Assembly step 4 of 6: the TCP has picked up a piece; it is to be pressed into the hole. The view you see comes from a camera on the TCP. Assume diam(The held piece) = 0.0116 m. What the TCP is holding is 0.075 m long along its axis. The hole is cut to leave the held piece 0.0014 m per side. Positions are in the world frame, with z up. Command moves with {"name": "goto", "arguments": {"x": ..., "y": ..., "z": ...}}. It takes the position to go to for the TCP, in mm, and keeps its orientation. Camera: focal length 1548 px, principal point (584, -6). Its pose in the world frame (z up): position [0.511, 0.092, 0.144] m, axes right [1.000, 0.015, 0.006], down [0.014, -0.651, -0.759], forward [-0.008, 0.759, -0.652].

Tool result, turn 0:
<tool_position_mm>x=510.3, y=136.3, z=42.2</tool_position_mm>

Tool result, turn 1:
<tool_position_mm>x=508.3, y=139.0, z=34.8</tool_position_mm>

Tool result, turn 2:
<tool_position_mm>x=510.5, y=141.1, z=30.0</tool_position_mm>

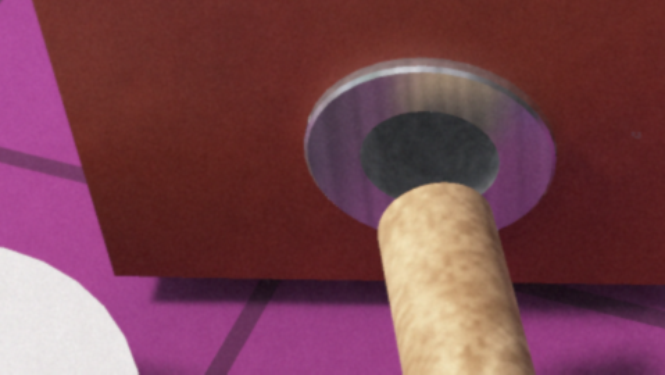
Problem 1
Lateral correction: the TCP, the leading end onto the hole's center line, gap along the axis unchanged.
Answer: {"name": "goto", "arguments": {"x": 509.6, "y": 141.1, "z": 31.4}}

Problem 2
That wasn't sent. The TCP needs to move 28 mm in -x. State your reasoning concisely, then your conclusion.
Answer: Now at x=510.5, y=141.1, z=30.0
Move by x=-28.0, y=0.0, z=0.0
x: 510.5 - 28.0 = 482.5
y: 141.1 + 0.0 = 141.1
z: 30.0 + 0.0 = 30.0
Answer: {"name": "goto", "arguments": {"x": 482.5, "y": 141.1, "z": 30.0}}

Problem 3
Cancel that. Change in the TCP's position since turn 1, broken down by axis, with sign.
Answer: x=2.2, y=2.1, z=-4.8
